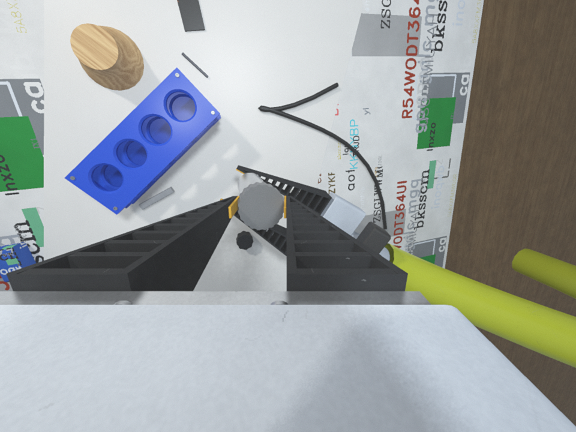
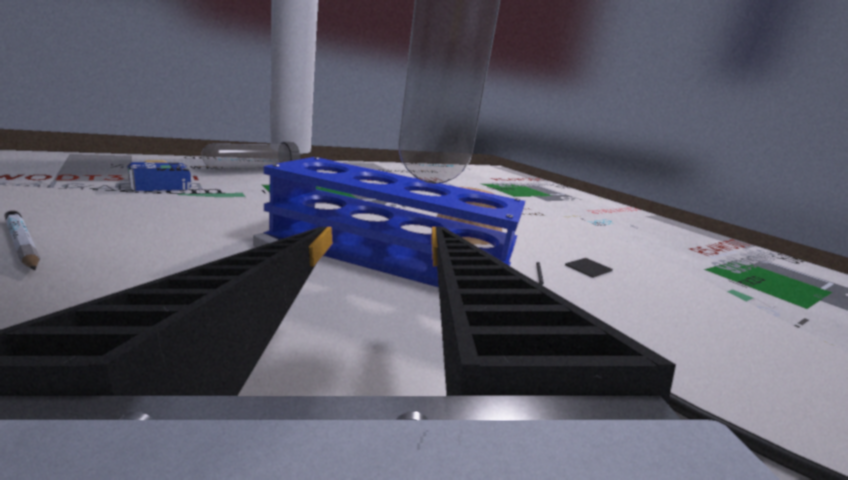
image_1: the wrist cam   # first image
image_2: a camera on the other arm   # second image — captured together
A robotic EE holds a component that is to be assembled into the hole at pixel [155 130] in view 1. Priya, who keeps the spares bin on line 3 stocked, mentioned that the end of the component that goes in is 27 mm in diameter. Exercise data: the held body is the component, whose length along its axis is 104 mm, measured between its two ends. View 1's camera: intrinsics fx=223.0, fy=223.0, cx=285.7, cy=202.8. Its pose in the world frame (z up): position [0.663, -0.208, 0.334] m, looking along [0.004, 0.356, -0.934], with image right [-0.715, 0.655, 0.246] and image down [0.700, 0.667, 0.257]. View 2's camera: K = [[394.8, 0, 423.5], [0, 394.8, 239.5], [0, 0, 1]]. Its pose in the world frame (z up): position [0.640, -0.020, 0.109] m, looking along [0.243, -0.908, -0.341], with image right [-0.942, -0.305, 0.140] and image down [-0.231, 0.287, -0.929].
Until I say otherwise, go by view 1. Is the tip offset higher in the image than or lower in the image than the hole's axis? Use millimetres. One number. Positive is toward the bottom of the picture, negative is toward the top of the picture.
57.6
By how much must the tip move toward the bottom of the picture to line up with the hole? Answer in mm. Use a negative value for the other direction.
-57.6
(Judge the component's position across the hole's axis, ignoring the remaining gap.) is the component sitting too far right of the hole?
yes
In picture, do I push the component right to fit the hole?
No
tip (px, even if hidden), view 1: (249, 182)
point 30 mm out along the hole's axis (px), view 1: (146, 128)
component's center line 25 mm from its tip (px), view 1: (251, 187)
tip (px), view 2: (430, 182)
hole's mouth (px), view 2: (426, 188)
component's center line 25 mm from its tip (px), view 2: (440, 112)
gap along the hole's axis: 27.8 mm
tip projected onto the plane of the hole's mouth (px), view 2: (420, 250)
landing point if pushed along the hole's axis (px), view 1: (247, 179)
